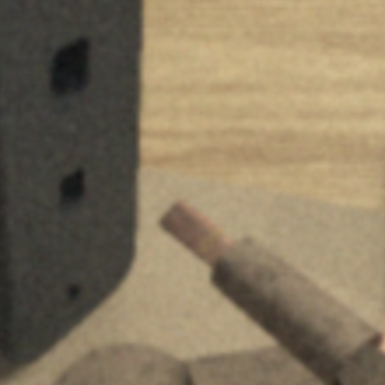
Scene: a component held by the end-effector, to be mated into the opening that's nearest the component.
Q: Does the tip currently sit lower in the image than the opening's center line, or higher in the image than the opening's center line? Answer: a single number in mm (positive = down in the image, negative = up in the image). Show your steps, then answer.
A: Tip at (175, 215), opening at (71, 192)
Gap along the axis ≈ 23.1 mm
Pushed straight in, it lands at (83, 146)
Its miss has a component of 43.1 px up in the image
Scale that way ≈ 5.3 px/mm
Offset = 43.1 / 5.3 = 8.1 mm
Answer: -8.1
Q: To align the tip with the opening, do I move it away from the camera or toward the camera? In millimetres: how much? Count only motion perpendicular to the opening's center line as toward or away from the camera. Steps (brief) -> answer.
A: Tip at (175, 215), opening at (71, 192)
Gap along the axis ≈ 23.1 mm
Pushed straight in, it lands at (83, 146)
Its miss has a component of 18.5 px toward the camera
Scale that way ≈ 2.24 px/mm
Offset = 18.5 / 2.24 = 8.3 mm
Answer: away, 8.3 mm
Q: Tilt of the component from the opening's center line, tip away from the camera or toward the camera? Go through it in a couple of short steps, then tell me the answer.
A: If it were straight, the component would be seen about 68° from end-on
It's seen about 73° from end-on
Its back end leans 73 - 68 = 5° away from the camera, so its tip points toward the camera
Answer: toward
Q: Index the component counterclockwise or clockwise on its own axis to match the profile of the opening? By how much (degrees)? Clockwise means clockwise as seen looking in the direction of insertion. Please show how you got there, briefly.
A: Across its tip, its midline runs from (165, 227) to (184, 203)
Matched to the opening, that would run from (164, 224) to (185, 206)
So it's rolled about 32° counterclockwise
Answer: clockwise, 32 deg
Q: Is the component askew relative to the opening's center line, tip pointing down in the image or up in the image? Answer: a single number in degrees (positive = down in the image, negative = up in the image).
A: -2
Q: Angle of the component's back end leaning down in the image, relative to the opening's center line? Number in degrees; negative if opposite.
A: 2
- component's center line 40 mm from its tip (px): (341, 349)
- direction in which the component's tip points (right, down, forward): [-0.75, -0.62, 0.24]
